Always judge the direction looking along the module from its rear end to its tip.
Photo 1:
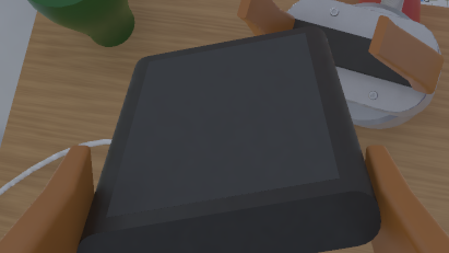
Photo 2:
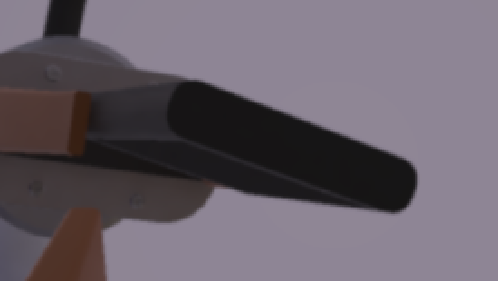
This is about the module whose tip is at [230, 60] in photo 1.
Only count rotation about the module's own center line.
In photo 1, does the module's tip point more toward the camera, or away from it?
away

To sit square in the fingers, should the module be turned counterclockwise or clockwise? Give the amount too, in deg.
clockwise, 11°

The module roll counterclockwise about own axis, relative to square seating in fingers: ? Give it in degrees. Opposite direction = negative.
+11

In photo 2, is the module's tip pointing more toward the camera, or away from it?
toward
